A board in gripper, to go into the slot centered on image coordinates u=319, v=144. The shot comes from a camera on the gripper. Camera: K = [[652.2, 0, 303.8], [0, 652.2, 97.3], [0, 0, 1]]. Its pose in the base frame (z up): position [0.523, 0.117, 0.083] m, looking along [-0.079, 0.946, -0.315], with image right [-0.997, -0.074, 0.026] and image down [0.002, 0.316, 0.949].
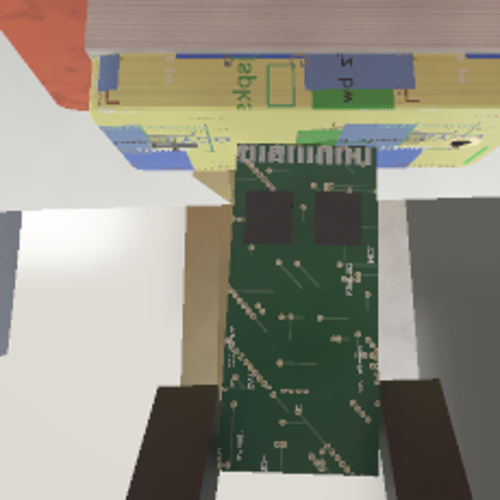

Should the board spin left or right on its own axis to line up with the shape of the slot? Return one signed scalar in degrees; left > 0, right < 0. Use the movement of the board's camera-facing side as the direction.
-5
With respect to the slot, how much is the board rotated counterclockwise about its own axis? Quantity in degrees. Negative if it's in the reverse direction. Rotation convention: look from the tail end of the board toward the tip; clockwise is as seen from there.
5
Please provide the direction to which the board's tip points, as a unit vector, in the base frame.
[-0.05, -0.01, -1.00]
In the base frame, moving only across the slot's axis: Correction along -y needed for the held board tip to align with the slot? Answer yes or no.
no
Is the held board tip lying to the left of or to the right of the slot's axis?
left
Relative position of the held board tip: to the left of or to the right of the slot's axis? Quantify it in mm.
3.0 mm left
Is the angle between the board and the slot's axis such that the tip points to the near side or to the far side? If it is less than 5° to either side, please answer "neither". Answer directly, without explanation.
neither
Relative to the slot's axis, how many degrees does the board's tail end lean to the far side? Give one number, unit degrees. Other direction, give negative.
0
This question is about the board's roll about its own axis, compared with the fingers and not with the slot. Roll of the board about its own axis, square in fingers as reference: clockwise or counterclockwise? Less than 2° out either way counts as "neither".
neither
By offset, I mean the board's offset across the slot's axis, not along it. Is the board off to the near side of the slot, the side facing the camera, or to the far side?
near
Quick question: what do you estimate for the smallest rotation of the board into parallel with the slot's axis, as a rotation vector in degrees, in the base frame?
[1, -3, 0]
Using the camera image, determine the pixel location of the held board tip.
[307, 145]
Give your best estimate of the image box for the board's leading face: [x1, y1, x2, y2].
[237, 142, 377, 148]
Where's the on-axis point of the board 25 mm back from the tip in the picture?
[303, 267]
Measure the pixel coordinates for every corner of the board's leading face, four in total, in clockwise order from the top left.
[237, 142], [377, 146], [376, 148], [237, 144]
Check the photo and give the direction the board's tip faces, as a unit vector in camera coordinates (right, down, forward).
[0.03, -0.95, 0.31]
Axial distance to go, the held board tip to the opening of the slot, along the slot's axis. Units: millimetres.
9.7 mm
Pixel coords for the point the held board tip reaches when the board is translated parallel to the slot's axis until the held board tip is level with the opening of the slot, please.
[305, 101]
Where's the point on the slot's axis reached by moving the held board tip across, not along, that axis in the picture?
[320, 179]
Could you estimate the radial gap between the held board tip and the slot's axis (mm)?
37.3
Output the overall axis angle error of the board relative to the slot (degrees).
3
